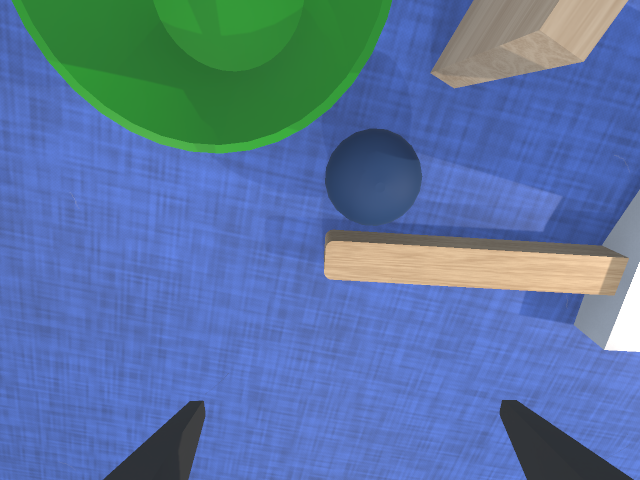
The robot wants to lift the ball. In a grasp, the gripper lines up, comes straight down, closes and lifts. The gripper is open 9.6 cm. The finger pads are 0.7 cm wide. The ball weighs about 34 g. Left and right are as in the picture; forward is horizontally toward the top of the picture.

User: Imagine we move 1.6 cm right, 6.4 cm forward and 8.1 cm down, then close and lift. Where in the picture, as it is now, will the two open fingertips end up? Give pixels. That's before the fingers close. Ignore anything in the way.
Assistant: [275, 170] and [474, 169]

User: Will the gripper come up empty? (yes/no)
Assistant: no

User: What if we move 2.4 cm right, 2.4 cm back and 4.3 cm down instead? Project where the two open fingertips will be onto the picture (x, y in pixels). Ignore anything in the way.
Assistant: [291, 375] and [498, 374]

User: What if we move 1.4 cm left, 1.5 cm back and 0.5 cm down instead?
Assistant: [175, 427] and [446, 426]
